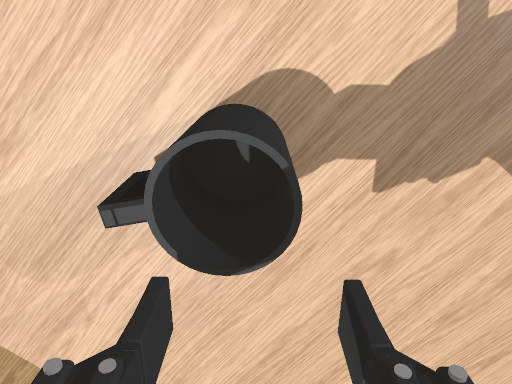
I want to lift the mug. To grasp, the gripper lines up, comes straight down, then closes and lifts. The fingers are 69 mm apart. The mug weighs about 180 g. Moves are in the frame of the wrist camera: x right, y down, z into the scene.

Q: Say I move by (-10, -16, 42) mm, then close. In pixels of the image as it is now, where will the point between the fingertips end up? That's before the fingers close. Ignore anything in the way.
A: (236, 249)

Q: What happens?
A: It slips out as the fingers close.

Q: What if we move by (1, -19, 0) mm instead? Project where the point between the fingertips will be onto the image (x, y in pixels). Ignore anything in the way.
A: (257, 259)

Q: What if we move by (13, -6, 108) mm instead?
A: (273, 248)

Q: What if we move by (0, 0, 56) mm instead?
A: (255, 273)

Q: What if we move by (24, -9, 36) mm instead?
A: (303, 263)

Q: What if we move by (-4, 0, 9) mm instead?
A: (246, 298)

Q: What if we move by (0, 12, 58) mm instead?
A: (255, 292)

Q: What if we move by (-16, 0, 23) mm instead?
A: (221, 289)

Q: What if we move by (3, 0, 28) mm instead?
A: (261, 286)
